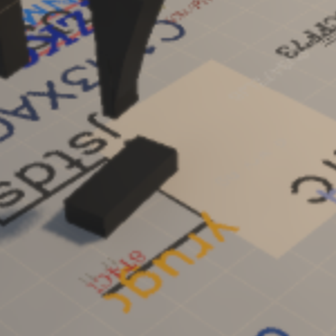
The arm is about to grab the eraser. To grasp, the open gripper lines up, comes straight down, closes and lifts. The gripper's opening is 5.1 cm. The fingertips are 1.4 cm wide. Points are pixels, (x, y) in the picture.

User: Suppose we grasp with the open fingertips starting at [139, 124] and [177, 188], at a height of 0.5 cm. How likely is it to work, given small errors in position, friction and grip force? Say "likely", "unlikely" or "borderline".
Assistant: borderline
